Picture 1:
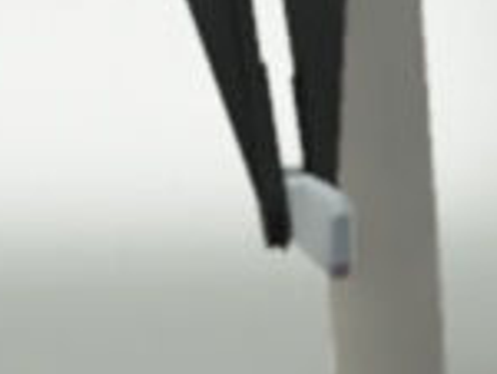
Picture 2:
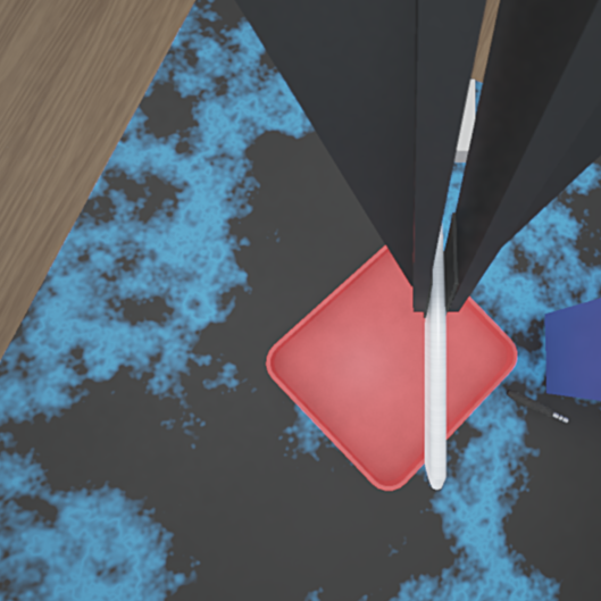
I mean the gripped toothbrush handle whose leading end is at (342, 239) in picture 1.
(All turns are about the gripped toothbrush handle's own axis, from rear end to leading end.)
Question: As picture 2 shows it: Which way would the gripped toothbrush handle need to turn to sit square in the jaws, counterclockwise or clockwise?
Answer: clockwise
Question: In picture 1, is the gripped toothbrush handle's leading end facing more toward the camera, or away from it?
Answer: toward
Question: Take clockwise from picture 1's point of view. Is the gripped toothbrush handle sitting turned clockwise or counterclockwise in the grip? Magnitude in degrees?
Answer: 7 degrees clockwise
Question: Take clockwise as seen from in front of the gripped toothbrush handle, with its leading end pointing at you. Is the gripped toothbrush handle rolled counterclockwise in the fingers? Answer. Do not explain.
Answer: no
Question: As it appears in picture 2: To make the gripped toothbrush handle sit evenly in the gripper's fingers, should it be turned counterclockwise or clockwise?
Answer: clockwise
